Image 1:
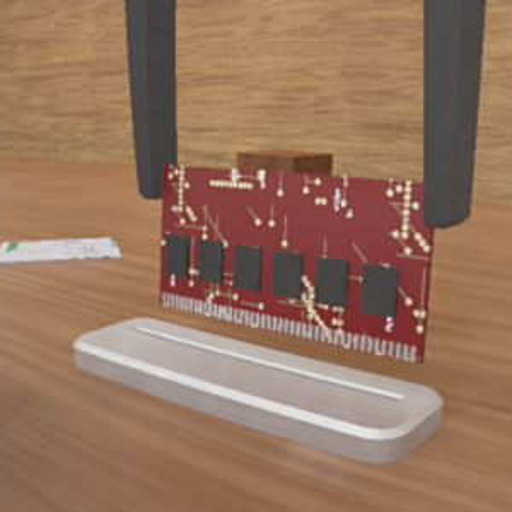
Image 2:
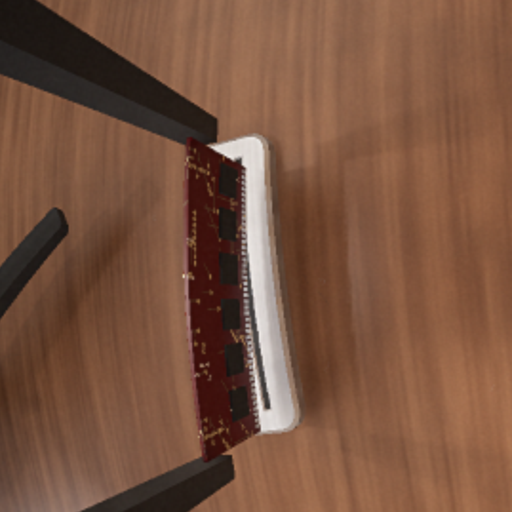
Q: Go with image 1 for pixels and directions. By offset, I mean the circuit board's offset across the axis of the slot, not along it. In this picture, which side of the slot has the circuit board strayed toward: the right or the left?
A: It has strayed toward the right.
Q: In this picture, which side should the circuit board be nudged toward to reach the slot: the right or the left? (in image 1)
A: It should be nudged toward the left.
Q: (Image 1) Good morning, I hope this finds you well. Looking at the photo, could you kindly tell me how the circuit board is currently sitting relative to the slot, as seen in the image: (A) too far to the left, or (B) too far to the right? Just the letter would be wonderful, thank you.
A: B
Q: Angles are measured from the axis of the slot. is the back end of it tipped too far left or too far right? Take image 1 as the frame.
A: right
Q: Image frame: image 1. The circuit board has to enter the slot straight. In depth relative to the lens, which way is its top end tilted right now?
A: Away from the lens
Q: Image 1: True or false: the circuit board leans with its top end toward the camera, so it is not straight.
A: False
